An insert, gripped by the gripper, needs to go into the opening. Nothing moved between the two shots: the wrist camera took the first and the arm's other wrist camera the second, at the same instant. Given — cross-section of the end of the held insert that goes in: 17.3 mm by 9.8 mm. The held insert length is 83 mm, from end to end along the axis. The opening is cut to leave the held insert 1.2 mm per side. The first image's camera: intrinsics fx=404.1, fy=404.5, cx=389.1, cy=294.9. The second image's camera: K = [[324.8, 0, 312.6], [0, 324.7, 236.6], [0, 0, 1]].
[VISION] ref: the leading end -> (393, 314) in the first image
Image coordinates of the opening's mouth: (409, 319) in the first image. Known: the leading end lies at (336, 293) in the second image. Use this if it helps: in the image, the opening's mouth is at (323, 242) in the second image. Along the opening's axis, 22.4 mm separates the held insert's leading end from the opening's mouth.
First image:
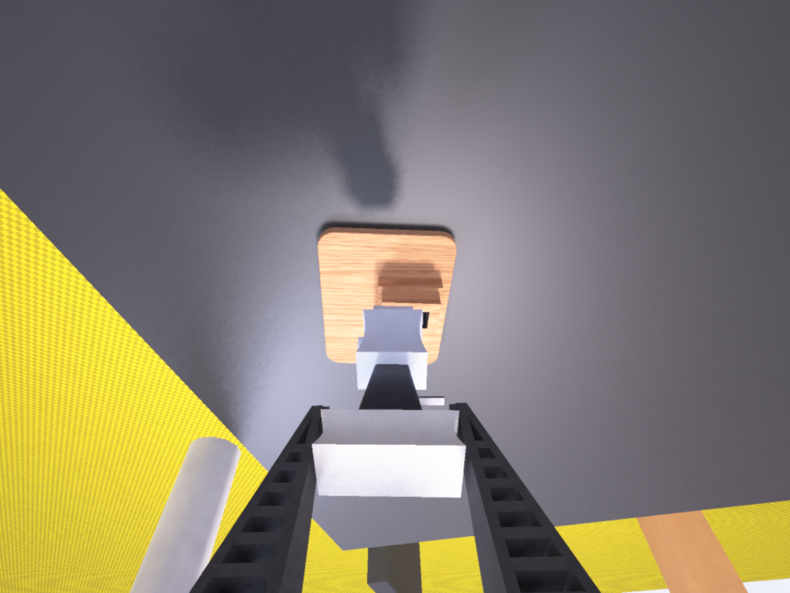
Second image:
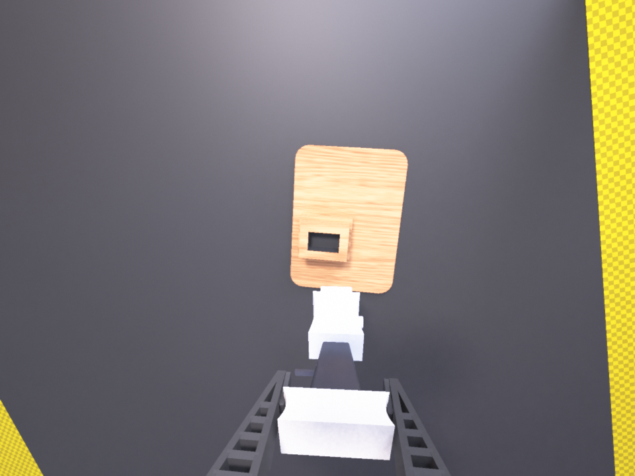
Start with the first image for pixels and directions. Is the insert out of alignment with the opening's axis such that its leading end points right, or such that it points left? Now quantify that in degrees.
1° right
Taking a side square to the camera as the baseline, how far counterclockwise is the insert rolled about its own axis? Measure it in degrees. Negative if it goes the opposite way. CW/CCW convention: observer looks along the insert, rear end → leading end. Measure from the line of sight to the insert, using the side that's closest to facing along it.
2
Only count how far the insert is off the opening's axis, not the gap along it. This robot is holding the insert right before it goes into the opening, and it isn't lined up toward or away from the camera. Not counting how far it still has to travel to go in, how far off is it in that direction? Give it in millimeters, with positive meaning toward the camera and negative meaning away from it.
+24.2 mm
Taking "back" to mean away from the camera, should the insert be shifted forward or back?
back
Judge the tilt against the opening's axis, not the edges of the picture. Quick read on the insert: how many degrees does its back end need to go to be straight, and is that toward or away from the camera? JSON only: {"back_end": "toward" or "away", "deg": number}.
{"back_end": "away", "deg": 13}
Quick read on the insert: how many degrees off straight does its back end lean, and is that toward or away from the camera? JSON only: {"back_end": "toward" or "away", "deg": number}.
{"back_end": "toward", "deg": 13}
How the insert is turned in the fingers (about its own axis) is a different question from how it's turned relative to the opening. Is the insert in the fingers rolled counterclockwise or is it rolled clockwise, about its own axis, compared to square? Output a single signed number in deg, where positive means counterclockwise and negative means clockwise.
0
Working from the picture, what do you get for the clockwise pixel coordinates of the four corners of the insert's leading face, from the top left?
(374, 305), (411, 305), (411, 324), (375, 323)
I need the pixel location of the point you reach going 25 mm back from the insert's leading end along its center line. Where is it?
(392, 346)
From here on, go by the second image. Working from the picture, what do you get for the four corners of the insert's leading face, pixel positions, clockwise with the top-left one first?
(321, 286), (350, 287), (350, 300), (321, 299)
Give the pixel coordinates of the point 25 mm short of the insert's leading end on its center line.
(335, 323)
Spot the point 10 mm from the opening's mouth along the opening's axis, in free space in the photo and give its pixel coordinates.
(322, 247)
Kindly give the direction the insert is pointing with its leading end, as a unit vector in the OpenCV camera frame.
[0.07, -0.46, 0.89]
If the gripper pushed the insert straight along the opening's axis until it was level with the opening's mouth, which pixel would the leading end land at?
(337, 278)
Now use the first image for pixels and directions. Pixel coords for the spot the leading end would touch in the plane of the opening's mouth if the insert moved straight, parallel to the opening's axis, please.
(392, 284)
